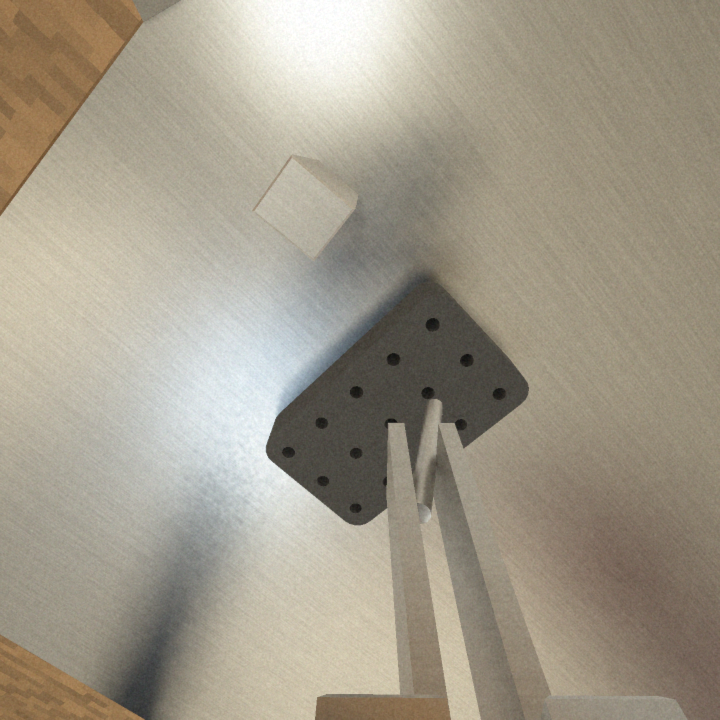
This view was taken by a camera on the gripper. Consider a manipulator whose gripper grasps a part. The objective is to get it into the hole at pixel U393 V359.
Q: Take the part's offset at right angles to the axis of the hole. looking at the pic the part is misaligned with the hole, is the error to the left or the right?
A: to the right
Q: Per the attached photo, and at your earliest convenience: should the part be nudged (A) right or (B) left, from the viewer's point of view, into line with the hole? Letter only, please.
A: B
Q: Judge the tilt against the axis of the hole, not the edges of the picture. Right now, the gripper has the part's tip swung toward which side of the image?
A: Right
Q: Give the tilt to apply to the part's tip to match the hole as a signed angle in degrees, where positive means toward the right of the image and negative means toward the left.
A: -11°
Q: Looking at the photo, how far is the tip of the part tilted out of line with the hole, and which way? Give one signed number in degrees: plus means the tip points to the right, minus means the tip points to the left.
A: 11°
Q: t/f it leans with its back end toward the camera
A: true
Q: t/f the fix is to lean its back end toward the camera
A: false
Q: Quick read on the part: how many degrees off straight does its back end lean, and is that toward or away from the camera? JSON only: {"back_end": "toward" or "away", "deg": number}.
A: {"back_end": "toward", "deg": 4}
